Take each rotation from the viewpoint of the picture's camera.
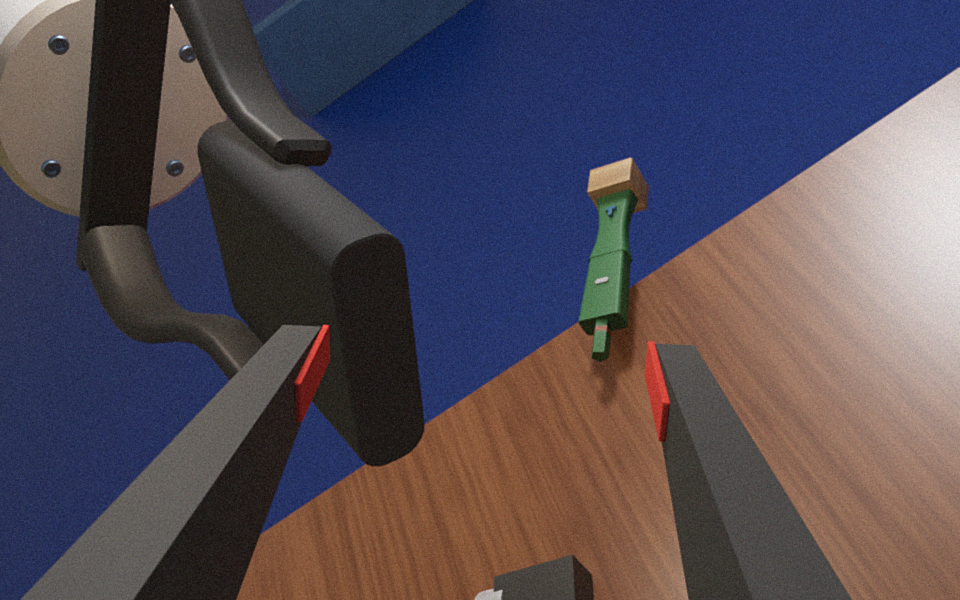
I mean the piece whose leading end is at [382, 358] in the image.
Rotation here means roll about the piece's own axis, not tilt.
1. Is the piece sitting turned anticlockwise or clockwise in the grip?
anticlockwise
